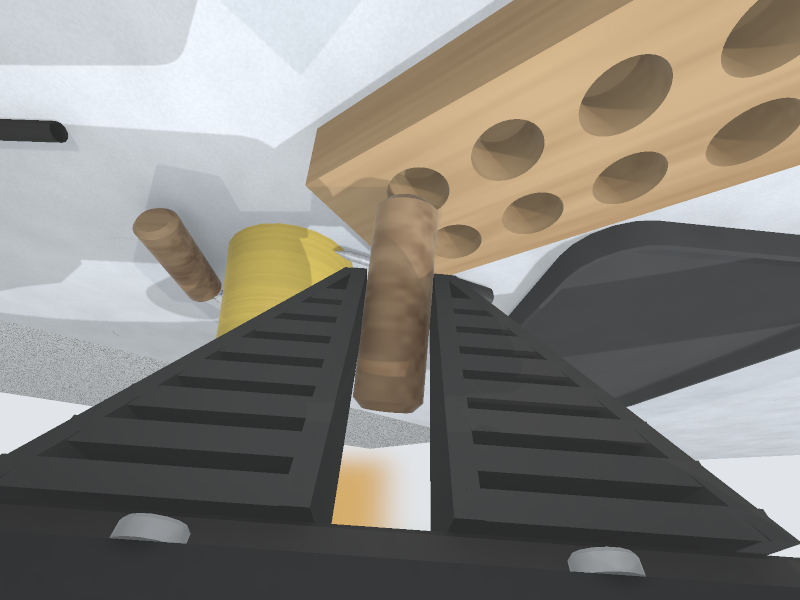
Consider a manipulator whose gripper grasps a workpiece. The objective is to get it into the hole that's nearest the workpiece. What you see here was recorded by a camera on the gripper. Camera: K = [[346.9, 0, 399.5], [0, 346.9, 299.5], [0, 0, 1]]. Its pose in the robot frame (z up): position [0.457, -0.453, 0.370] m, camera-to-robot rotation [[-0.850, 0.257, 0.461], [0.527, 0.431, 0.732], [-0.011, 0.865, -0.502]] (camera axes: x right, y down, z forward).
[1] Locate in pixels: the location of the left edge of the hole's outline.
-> [387, 193]

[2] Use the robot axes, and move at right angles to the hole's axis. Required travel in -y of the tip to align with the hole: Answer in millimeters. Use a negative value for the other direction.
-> -3.7

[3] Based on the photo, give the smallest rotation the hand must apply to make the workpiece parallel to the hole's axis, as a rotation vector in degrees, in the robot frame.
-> [12, -14, 0]

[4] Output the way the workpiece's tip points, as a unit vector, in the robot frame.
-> [-0.23, -0.21, -0.95]

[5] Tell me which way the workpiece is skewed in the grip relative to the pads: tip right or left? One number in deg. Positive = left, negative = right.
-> -2

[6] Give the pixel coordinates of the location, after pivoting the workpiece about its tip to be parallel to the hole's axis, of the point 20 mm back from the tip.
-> [408, 274]

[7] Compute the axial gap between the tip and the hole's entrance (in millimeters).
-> 7.2

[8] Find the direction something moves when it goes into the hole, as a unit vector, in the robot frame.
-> [0.00, 0.00, -1.00]

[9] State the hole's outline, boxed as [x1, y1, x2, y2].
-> [387, 167, 449, 215]

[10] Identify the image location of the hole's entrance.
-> [418, 193]

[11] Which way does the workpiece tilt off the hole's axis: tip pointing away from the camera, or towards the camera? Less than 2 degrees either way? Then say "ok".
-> Towards

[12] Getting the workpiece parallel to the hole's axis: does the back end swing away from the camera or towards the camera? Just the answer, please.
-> Towards

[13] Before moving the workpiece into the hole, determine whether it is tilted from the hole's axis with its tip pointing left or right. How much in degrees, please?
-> 6 degrees right

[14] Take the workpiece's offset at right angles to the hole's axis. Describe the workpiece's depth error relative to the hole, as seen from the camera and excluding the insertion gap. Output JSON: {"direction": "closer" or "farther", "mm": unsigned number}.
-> {"direction": "closer", "mm": 2.8}

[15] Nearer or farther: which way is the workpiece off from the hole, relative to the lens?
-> Nearer

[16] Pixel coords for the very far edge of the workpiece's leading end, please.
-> [409, 216]

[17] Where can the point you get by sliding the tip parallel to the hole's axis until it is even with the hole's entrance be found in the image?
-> [407, 184]

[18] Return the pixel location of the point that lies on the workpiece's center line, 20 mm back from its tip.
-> [399, 285]
